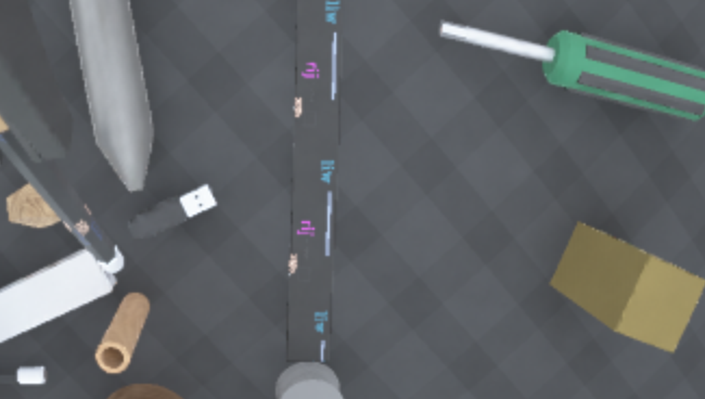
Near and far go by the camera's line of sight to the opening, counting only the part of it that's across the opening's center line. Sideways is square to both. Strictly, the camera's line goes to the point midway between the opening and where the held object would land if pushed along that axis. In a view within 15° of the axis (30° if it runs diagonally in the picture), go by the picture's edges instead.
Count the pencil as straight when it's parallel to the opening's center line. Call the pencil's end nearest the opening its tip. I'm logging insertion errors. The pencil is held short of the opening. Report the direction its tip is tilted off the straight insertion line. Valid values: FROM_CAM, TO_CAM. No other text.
FROM_CAM

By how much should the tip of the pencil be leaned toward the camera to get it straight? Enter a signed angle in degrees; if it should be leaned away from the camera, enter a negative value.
25°

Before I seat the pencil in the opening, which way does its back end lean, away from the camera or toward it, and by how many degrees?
Toward the camera, by 25 degrees.

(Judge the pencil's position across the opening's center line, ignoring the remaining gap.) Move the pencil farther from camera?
Yes

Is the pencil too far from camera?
No

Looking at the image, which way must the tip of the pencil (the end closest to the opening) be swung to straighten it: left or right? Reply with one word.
left

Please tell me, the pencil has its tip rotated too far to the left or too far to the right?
Too far to the right.

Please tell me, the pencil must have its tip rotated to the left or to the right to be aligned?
To the left.
